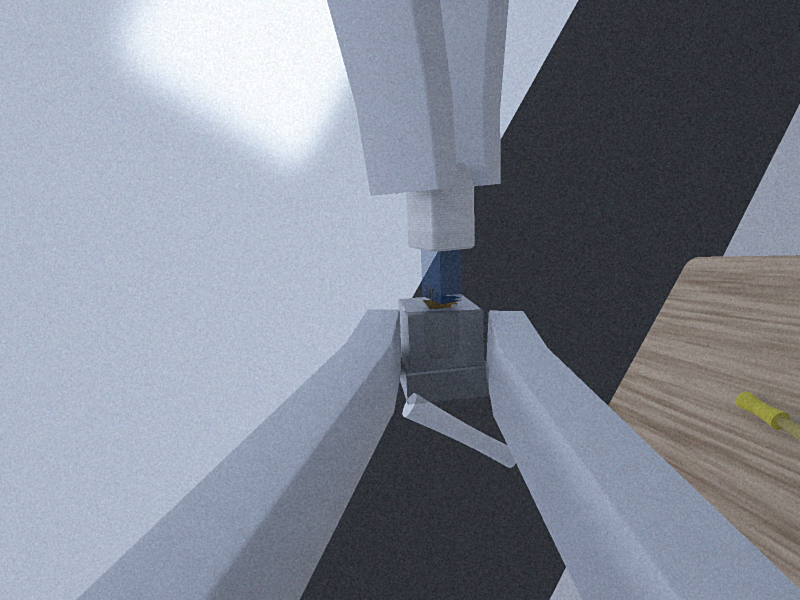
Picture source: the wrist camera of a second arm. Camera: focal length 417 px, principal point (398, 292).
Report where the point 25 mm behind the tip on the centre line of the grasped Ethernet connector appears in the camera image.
(439, 211)

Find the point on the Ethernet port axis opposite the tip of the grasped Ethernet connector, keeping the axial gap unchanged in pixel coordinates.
(437, 298)

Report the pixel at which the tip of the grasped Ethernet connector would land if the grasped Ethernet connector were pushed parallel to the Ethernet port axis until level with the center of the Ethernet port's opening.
(441, 304)

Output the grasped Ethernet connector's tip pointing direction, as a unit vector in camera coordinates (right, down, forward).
[0.05, 0.98, 0.21]

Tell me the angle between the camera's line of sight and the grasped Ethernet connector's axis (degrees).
76.9 deg

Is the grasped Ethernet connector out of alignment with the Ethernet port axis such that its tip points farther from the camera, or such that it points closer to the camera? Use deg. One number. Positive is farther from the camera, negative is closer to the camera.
0.3

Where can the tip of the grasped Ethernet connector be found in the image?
(441, 298)

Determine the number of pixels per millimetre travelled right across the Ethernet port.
3.4

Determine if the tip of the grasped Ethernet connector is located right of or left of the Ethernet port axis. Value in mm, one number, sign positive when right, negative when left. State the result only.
1.2

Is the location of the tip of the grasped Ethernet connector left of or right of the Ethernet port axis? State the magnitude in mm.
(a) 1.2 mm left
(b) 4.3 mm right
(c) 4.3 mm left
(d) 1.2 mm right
d

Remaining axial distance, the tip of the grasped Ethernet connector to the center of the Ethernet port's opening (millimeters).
1.7 mm

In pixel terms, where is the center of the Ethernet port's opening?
(437, 303)

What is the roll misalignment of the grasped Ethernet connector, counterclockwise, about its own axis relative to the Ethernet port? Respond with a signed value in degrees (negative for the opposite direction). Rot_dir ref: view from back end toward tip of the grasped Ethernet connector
16.1
